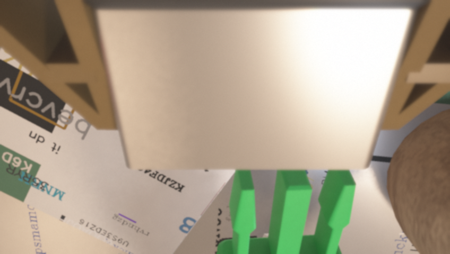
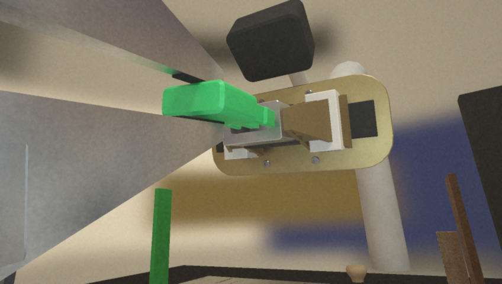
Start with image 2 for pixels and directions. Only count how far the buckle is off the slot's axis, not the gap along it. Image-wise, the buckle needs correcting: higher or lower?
Lower
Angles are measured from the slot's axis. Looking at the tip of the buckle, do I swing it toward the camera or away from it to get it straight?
Away
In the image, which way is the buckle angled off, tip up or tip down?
Tip down
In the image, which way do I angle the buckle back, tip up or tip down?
Tip up
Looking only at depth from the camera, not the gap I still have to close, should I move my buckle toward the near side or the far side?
Toward the far side.
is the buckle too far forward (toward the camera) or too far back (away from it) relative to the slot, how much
too far forward, 8 mm
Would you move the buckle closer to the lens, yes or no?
No
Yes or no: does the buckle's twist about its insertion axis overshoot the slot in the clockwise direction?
Yes
